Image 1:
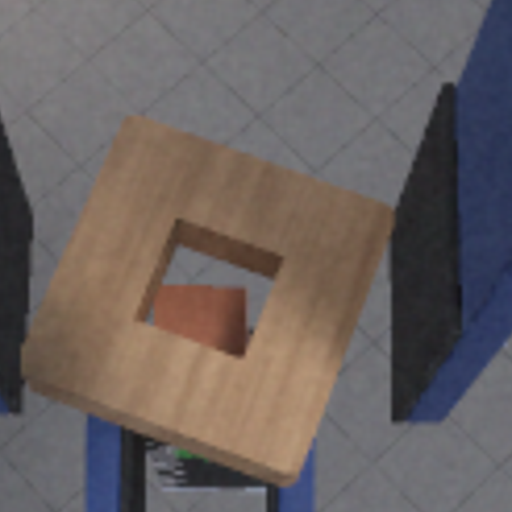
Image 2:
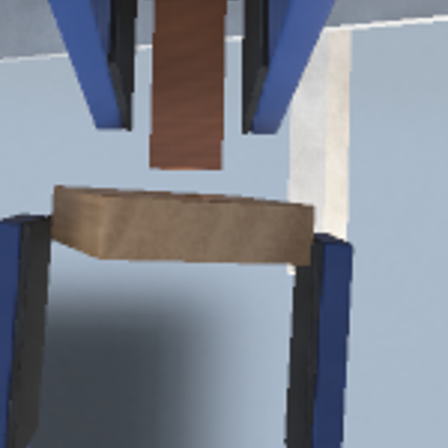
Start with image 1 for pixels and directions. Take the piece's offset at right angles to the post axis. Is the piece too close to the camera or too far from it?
Too far

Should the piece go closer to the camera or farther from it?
Closer

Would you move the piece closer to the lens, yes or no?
Yes

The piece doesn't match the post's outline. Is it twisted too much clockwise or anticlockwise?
clockwise

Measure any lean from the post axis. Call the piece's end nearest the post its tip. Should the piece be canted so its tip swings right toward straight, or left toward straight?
Right

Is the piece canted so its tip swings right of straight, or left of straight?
Left

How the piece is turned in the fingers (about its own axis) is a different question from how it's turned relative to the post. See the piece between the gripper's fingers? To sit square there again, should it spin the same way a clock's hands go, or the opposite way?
It should spin the opposite way to a clock's hands, by 20°.

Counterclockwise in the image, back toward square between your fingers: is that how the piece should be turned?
Yes

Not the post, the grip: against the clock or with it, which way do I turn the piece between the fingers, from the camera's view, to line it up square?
against

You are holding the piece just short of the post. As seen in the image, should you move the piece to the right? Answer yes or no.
No

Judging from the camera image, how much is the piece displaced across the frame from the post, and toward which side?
1.2 mm toward the right

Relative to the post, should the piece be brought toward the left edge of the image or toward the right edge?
It should be brought toward the left edge.
